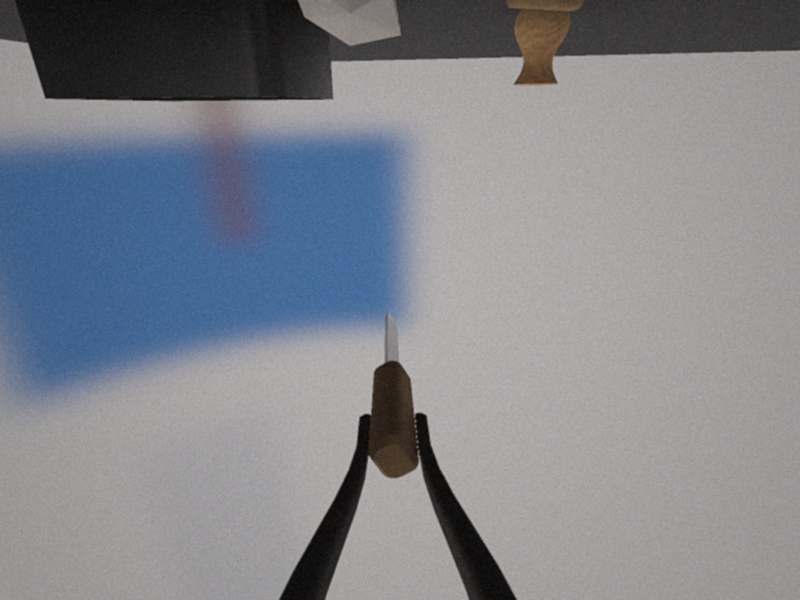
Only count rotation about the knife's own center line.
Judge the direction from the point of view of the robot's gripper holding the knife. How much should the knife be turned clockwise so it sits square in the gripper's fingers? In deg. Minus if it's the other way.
30
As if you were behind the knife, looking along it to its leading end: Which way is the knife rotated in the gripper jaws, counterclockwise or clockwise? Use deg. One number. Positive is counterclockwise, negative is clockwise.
30
